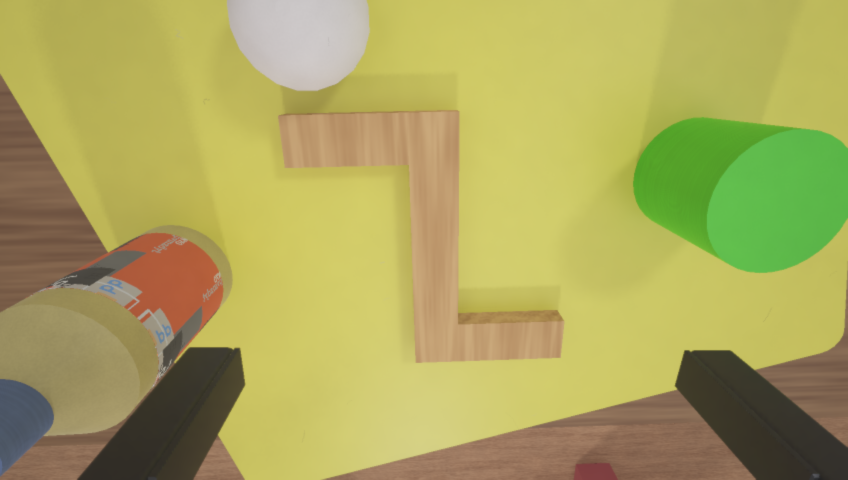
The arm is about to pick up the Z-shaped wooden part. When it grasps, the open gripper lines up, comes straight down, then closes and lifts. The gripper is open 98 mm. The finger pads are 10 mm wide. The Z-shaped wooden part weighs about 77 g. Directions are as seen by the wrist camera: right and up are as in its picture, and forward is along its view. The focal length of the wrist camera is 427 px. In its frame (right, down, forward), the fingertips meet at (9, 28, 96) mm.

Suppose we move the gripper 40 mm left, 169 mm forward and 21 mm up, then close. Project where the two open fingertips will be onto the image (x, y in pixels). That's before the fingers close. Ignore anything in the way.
(294, 251) and (453, 253)

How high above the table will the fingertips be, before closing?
10 mm

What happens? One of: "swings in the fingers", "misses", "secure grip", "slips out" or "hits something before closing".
hits something before closing

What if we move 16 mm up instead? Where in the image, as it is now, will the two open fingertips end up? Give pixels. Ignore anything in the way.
(243, 294) and (678, 298)

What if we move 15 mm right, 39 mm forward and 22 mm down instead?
(344, 401) and (652, 401)

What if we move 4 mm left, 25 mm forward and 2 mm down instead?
(266, 348) and (612, 350)

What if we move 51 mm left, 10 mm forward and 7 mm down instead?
(50, 381) and (452, 382)
